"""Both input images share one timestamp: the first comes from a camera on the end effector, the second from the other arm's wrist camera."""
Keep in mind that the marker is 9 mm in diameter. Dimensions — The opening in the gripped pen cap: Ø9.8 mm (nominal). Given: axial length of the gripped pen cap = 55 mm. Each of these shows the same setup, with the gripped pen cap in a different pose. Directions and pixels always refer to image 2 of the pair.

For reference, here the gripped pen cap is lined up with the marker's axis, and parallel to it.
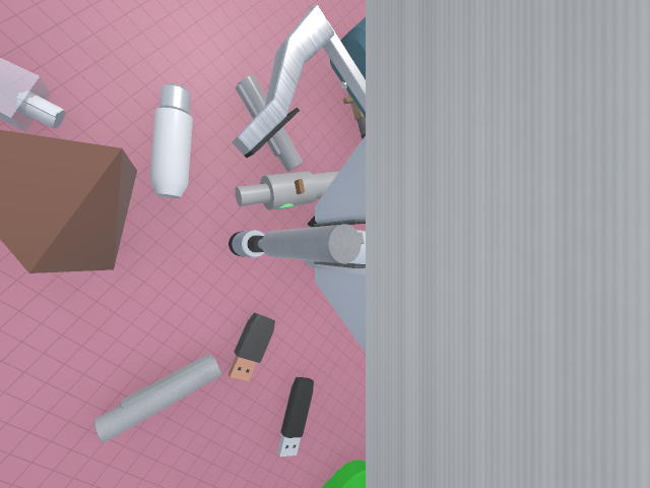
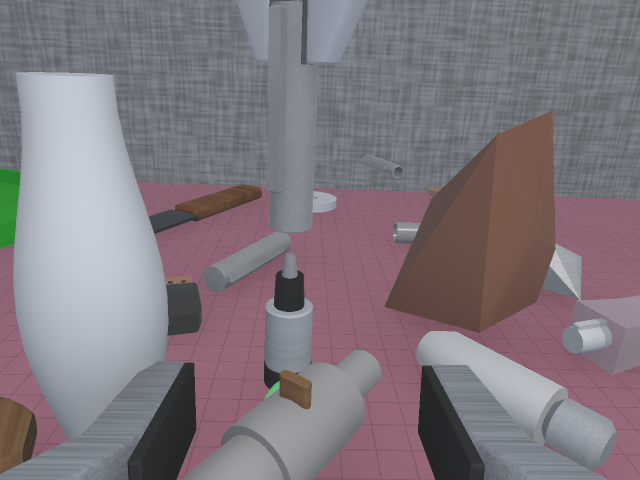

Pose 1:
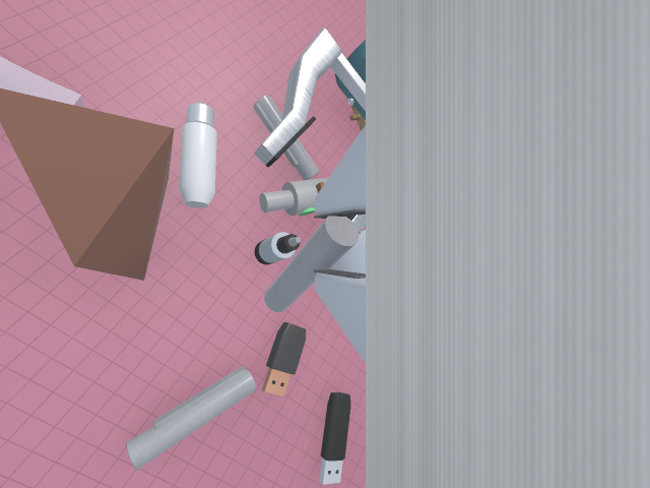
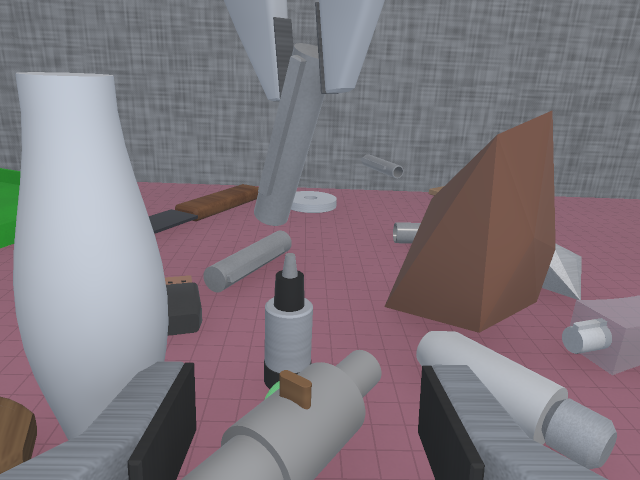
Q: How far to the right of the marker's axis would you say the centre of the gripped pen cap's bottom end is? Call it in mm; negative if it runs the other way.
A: -6
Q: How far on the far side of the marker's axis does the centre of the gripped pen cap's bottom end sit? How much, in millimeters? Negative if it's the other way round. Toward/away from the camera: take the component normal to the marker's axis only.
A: 29
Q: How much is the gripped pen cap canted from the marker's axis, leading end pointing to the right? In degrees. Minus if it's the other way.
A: -12

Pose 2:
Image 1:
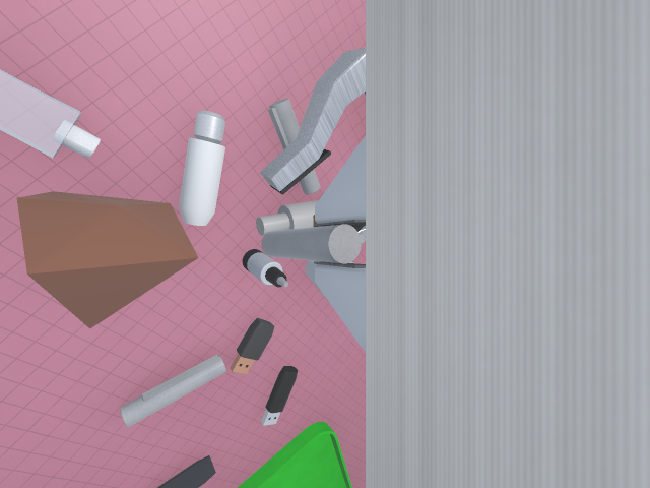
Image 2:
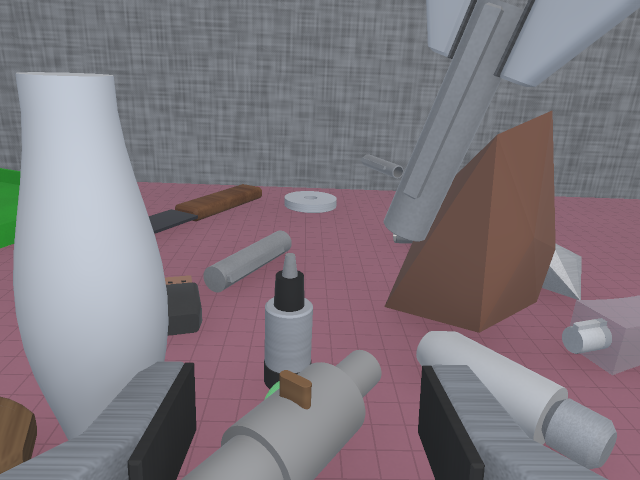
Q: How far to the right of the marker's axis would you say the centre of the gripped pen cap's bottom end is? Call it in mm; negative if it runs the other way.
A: 30
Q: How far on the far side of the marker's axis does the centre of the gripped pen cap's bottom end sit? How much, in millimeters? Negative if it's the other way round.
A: -5
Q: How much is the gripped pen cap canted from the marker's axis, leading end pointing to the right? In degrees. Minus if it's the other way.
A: -16

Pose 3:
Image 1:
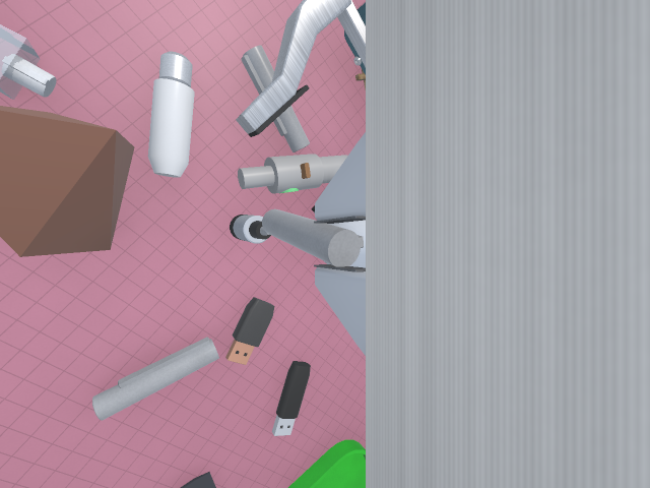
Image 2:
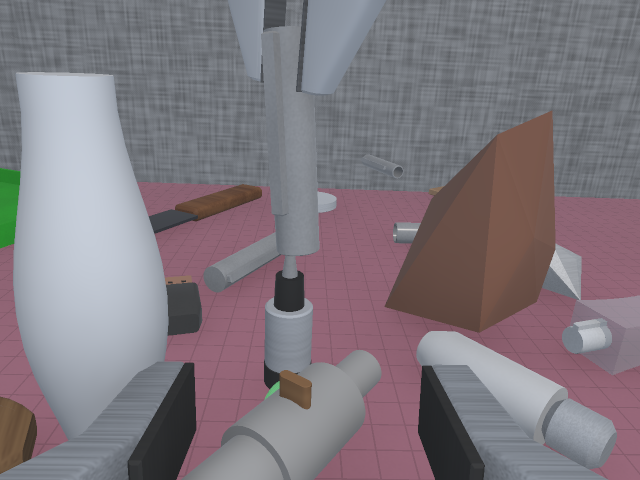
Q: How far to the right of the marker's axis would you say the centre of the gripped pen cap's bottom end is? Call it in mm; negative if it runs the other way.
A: 2
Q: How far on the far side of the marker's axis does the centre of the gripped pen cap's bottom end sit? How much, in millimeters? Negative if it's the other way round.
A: -4
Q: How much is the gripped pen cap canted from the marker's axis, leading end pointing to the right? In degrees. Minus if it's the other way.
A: 4
